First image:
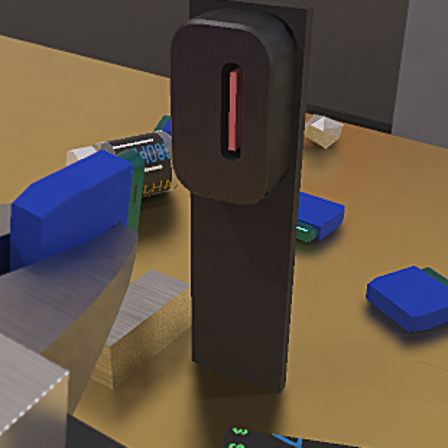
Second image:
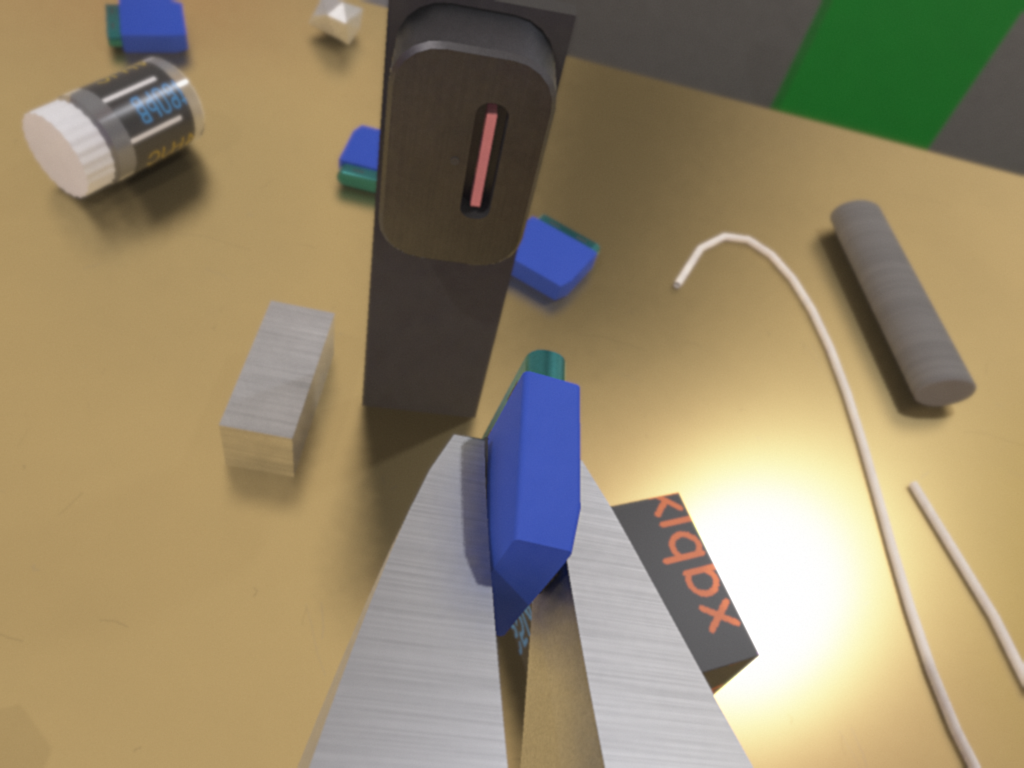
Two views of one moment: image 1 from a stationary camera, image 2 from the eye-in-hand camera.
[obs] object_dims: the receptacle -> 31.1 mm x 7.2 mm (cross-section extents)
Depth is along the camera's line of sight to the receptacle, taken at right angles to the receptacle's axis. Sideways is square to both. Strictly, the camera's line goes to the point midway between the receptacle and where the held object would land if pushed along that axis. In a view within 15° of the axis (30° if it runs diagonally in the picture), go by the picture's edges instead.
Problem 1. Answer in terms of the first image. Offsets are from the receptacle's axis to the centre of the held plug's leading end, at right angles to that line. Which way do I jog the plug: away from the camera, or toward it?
away
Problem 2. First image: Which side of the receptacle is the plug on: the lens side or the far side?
the lens side
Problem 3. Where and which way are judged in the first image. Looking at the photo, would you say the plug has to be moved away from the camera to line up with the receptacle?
Yes
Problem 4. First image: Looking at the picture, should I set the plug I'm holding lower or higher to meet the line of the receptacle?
higher
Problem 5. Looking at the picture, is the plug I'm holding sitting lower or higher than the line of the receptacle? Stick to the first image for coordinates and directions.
lower
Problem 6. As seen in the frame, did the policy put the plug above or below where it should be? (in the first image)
Below
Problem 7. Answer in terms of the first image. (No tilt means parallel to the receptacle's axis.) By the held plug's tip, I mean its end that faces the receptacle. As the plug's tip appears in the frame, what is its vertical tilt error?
Tip tilted down
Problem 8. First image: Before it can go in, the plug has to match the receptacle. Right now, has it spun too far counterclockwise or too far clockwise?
clockwise
